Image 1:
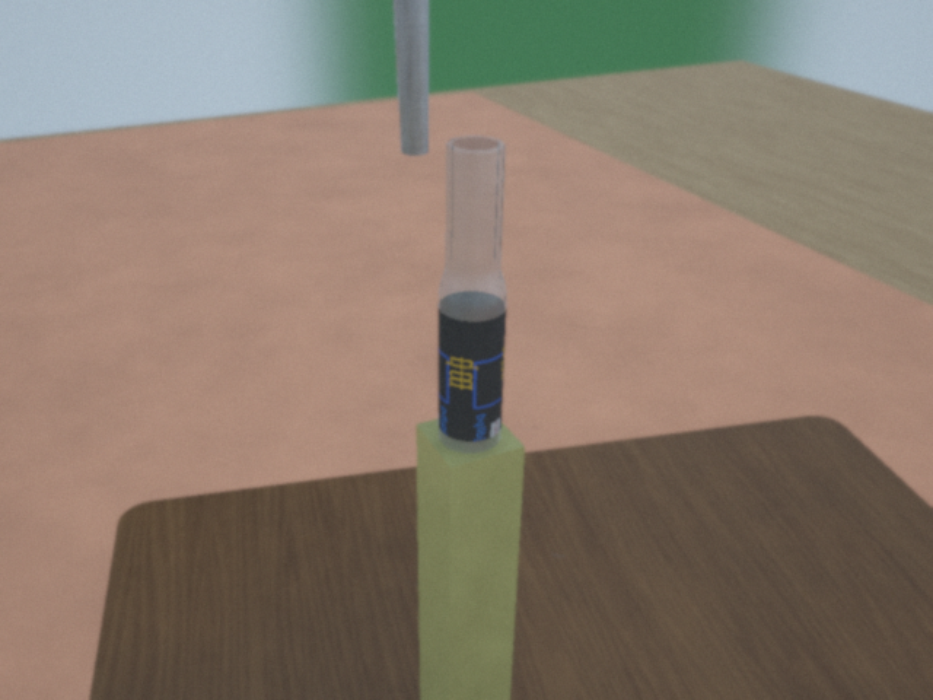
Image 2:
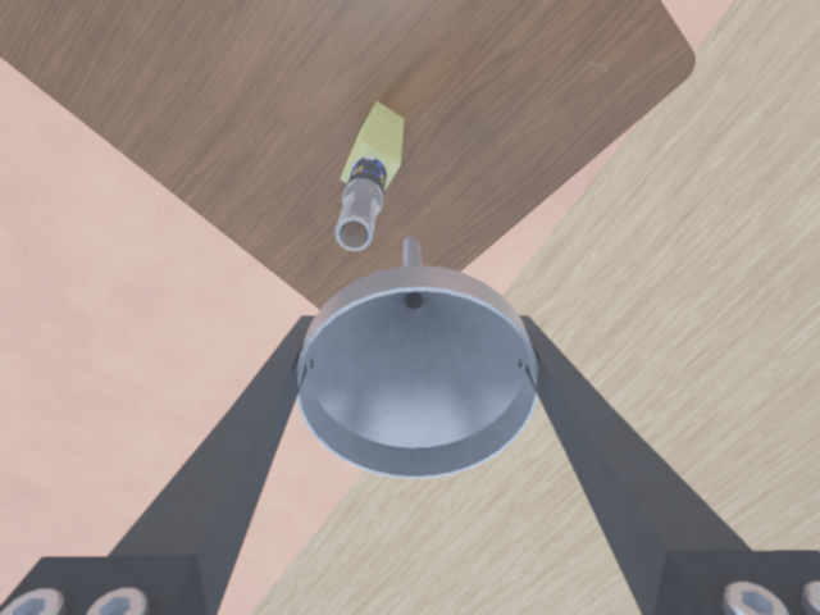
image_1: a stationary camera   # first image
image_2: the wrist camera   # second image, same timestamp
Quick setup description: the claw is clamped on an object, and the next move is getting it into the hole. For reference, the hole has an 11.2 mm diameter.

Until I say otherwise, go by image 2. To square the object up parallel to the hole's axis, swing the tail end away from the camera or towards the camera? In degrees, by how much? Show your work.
If it were straight, the object would be seen about 23° from end-on
It's seen about 23° from end-on
Its tail end leans 23 - 23 = 0°
So: 0°
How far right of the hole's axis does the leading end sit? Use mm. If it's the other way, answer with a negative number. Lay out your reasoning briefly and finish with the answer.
Leading end at (411, 243), hole at (353, 234)
Gap along the axis ≈ 3.0 mm
Pushed straight in, it lands at (411, 240)
Its miss has a component of 58.2 px right
Scale that way ≈ 2.65 px/mm
Offset = 58.2 / 2.65 = 22.0 mm
So: 22.0
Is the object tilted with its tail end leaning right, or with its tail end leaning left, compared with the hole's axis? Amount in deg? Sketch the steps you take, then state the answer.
Leading end at (411, 243)
50 mm back along its center line: (414, 313)
If it were straight, that would be at (411, 313)
The difference has a component of 3.2 px right
At about 3.45 px/mm, that's 3.2 / 3.45 = 0.9 mm
Its tail end leans asin(0.9 / 50) = 1° that way, so its leading end points left
So: 1° right
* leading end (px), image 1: (414, 151)
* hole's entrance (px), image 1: (475, 143)
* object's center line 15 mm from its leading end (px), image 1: (413, 81)
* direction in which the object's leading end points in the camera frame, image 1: [-0.01, 0.86, 0.50]
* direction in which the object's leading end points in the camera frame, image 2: [-0.01, -0.51, 0.86]
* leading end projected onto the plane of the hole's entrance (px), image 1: (415, 165)
